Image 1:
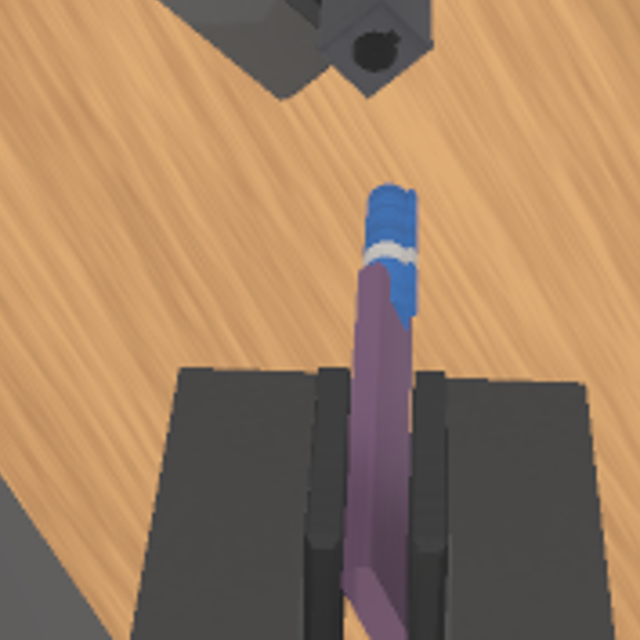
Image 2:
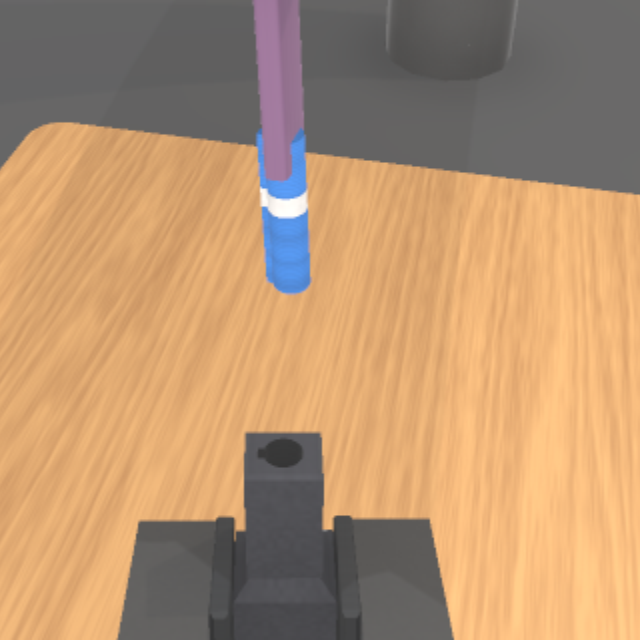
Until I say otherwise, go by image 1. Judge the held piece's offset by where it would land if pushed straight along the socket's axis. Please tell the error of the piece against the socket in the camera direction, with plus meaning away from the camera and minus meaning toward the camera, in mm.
+3.2 mm
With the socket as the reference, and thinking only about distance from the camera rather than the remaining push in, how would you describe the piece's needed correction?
Closer to the camera
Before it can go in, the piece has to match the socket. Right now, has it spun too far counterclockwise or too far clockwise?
clockwise
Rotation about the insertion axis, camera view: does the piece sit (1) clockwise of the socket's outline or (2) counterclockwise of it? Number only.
1
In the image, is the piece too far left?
No
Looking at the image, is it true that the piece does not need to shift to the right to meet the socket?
Yes
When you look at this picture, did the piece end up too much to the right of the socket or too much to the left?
right
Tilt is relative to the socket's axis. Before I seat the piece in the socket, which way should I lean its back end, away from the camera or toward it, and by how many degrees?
Away from the camera, by 4 degrees.
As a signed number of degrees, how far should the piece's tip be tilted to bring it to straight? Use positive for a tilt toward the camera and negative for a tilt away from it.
+4°
